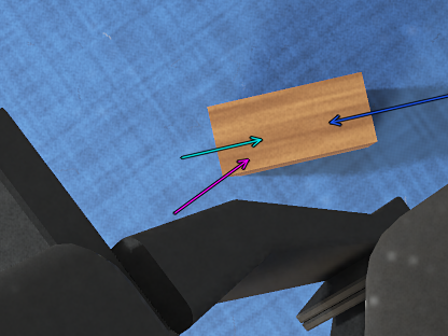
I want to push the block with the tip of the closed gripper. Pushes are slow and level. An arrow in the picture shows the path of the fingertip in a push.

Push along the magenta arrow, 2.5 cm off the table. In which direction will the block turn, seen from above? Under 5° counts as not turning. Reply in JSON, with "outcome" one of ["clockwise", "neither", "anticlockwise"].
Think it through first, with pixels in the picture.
The push goes from [174, 213] to [247, 160].
In the picture, it goes mostly right.
The center of mass is at [295, 129].
The push's line passes through the center of mass.
Pushing right, through the center of mass, slides it with almost no turn.
Answer: {"outcome": "neither"}
